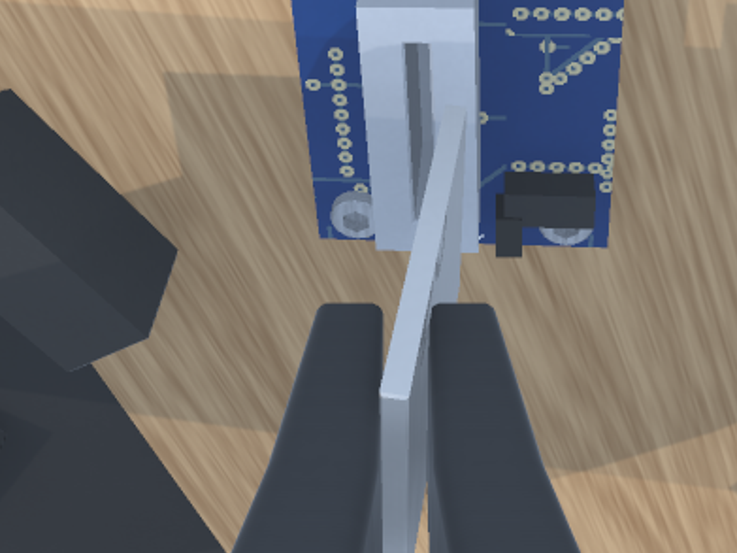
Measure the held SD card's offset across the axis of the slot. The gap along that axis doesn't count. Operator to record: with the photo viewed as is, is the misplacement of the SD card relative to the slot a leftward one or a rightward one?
Rightward
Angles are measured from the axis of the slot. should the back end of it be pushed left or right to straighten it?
right
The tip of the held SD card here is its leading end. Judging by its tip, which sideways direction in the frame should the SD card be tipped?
Left
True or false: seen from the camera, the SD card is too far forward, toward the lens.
False
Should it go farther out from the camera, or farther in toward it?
Farther in toward the camera, 2.9 mm.
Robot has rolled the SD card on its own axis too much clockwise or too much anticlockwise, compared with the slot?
clockwise
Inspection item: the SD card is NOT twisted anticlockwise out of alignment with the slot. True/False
True
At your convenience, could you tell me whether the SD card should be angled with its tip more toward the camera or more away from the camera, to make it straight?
Toward
